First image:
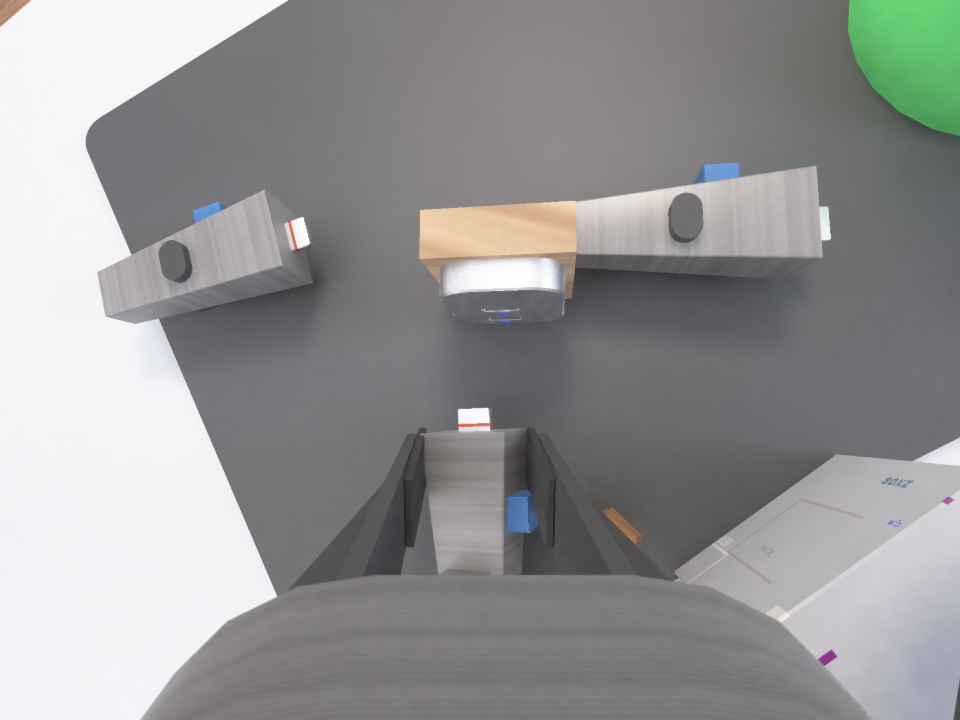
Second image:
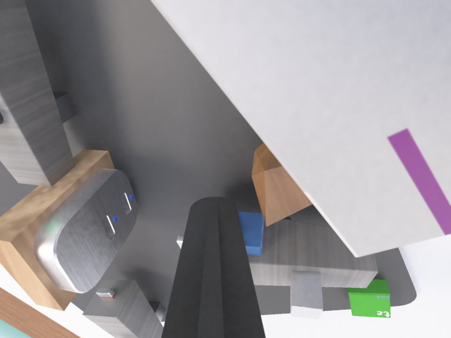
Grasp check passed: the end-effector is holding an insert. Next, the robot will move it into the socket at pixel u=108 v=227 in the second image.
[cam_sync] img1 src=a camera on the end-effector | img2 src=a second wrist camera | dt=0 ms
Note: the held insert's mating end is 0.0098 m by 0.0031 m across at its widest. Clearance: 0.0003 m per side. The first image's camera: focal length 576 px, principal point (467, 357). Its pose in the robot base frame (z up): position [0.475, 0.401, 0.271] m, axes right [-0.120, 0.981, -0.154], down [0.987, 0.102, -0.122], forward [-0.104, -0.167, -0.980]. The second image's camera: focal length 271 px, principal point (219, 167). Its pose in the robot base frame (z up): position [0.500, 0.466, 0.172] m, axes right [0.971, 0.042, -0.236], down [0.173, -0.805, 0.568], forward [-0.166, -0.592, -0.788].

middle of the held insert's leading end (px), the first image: (474, 408)
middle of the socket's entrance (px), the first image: (500, 310)
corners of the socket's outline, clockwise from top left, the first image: (481, 309), (517, 308), (518, 310), (483, 311)
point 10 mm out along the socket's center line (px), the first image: (500, 344)
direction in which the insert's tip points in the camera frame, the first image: [-0.04, -1.00, 0.09]
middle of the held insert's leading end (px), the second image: (180, 243)
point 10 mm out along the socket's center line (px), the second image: (131, 231)
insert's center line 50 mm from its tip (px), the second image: (311, 255)
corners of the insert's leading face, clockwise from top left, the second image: (178, 234), (184, 245), (182, 251), (176, 241)
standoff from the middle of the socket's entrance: 27.8 mm
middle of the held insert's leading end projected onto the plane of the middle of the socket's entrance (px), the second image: (119, 234)
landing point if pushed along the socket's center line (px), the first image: (474, 313)
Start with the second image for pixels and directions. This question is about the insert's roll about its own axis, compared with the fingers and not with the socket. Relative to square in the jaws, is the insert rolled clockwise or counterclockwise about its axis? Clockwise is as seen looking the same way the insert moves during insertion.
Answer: counterclockwise
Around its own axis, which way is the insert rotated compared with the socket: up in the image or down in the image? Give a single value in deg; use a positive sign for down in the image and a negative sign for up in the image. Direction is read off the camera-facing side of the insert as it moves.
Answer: +14
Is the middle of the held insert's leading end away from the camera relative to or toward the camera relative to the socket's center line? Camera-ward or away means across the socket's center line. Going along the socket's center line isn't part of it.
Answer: away
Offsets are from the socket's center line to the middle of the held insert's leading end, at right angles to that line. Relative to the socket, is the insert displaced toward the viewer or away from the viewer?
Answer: Away from the viewer
